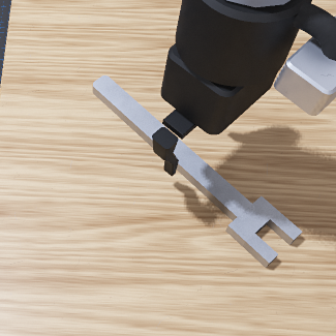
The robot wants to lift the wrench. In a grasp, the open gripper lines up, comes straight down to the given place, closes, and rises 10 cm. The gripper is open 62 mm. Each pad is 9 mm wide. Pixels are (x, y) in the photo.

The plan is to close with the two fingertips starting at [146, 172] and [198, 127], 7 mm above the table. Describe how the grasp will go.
It's held firmly, and lifts cleanly.
